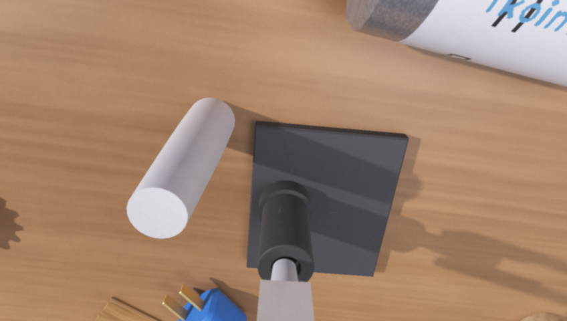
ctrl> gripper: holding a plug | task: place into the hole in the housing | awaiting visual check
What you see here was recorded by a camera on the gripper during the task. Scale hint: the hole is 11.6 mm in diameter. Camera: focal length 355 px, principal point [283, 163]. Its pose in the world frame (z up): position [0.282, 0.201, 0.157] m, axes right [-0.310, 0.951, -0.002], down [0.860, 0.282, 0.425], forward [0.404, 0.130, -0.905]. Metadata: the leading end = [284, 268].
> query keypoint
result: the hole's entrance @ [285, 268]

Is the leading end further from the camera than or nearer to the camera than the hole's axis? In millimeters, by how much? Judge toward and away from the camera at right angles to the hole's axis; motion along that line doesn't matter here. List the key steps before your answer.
Leading end at [284, 268], hole at [285, 268]
Gap along the axis ≈ 1.7 mm
Pushed straight in, it lands at [284, 265]
Its miss has a component of 3.6 px nearer to the camera
Scale that way ≈ 2.1 px/mm
Offset = 3.6 / 2.1 = 1.7 mm
=> Nearer, 1.7 mm

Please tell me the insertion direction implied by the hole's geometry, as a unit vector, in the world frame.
[0.00, 0.00, -1.00]

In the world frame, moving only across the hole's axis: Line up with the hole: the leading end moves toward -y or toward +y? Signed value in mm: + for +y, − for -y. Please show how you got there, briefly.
Move to the right ≈ 0.6 mm, along [-0.32, 0.95, 0.00]
Move further from the camera ≈ 1.7 mm, along [0.95, 0.32, 0.00]
y: 0.6 × 0.95 + 1.7 × 0.32 = 1.1 mm
=> 1.1

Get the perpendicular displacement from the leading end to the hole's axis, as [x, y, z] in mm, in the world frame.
[1.4, 1.1, 0.0]

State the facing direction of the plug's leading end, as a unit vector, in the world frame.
[0.04, 0.01, -1.00]

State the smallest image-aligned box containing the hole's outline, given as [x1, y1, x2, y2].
[270, 256, 301, 280]

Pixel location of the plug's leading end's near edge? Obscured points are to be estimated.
[284, 258]

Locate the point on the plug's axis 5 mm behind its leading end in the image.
[284, 277]

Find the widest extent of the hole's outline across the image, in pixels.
31 px

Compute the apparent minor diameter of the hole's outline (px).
24 px

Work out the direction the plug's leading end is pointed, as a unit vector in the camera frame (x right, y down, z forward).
[0.00, -0.39, 0.92]

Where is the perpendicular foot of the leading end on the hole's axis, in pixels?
[285, 271]

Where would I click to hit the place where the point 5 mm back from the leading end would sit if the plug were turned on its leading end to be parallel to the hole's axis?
[284, 278]
